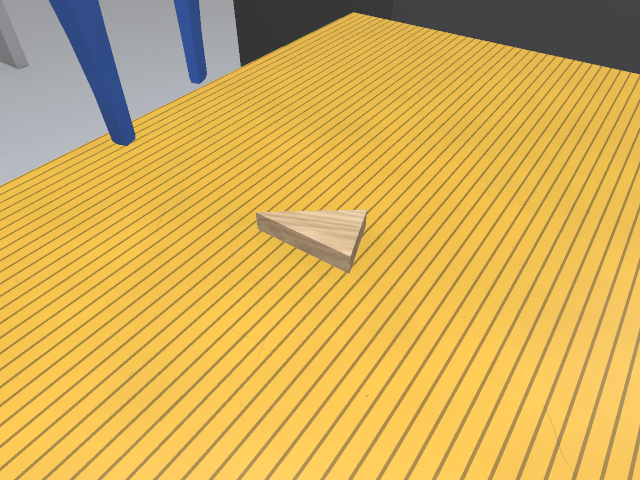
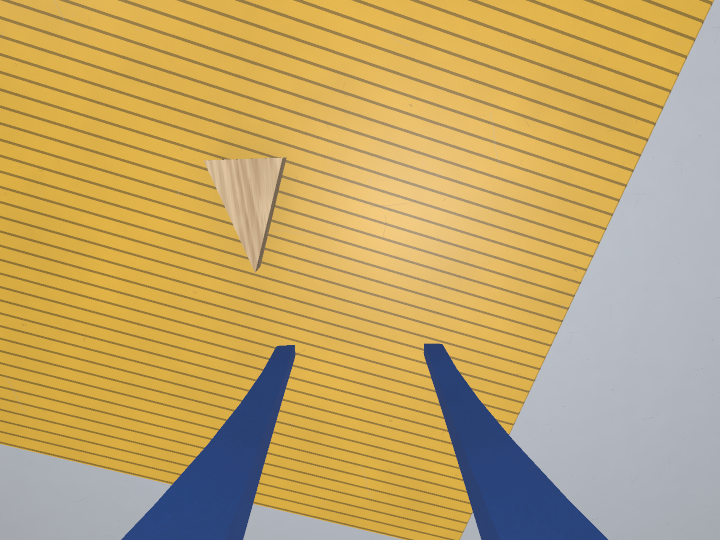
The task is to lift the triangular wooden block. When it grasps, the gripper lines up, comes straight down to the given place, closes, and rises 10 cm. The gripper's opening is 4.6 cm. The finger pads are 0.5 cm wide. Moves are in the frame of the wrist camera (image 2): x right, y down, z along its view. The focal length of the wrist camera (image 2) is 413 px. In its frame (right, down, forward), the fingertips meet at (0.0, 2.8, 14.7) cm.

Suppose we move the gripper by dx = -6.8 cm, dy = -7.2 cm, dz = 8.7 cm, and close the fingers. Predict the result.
It's held firmly, and lifts cleanly.
